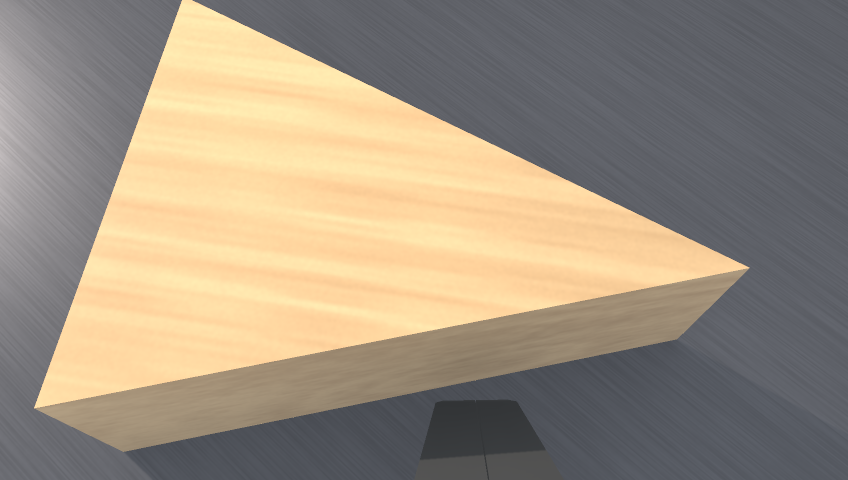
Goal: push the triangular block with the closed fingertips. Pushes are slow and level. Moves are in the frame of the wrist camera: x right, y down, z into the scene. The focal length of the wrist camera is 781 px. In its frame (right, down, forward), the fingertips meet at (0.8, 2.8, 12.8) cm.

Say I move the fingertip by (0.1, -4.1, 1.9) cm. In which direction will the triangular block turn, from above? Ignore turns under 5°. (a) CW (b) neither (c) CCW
c
